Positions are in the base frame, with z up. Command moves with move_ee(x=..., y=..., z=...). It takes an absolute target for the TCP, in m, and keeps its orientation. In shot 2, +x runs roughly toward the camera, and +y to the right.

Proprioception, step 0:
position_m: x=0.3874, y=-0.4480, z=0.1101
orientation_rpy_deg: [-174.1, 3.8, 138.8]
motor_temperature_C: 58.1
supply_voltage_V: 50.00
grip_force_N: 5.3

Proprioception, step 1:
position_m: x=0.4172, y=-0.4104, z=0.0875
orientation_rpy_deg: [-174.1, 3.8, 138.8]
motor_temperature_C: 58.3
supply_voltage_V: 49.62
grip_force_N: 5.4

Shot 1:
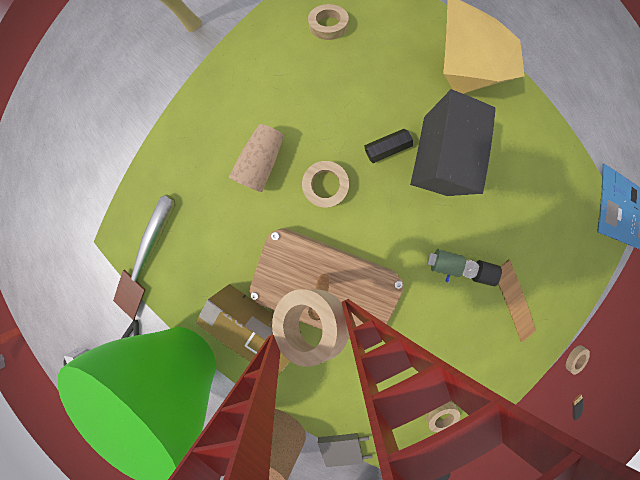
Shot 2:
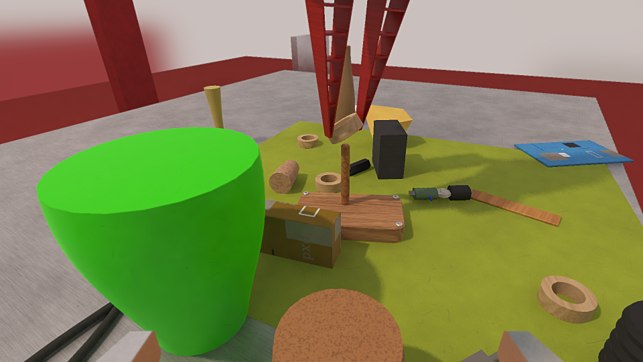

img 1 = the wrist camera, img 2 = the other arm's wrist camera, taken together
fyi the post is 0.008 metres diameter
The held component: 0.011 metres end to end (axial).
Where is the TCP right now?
x=0.4172, y=-0.4104, z=0.0875
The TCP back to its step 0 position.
move_ee(x=0.3874, y=-0.4480, z=0.1101)
